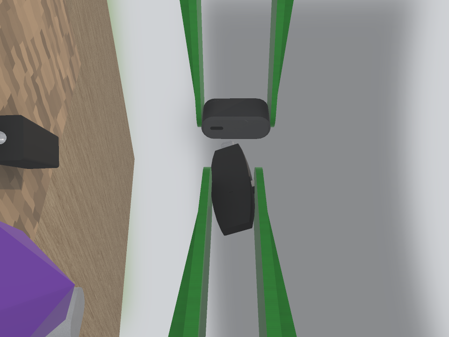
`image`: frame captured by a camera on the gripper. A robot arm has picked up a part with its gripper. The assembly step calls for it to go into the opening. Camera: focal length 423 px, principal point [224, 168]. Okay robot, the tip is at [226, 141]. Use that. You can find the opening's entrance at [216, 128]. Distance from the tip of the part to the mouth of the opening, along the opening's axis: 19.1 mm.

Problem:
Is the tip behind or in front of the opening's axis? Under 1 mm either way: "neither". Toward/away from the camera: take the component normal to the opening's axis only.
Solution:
in front
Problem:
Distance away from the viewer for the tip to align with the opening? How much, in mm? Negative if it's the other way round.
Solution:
7
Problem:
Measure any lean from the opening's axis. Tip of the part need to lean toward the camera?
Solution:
No
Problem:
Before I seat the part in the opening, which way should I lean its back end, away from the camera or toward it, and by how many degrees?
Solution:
Toward the camera, by 3.5 degrees.
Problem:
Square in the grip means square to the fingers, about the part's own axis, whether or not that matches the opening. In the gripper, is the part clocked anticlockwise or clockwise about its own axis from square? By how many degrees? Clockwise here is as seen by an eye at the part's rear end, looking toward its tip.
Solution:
anticlockwise, 19.3 degrees
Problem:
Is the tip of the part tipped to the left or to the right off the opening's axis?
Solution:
left
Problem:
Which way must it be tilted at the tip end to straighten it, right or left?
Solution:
right
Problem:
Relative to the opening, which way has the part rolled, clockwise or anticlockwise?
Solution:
anticlockwise
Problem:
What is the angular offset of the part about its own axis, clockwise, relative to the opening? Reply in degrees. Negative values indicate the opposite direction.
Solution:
-19.5
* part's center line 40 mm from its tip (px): [236, 224]
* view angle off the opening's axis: 33.6 degrees
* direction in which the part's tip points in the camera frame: [-0.07, -0.68, 0.73]
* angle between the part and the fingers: 6.1 degrees
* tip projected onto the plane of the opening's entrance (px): [227, 114]
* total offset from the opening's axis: 8 mm
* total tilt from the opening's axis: 6.1 degrees
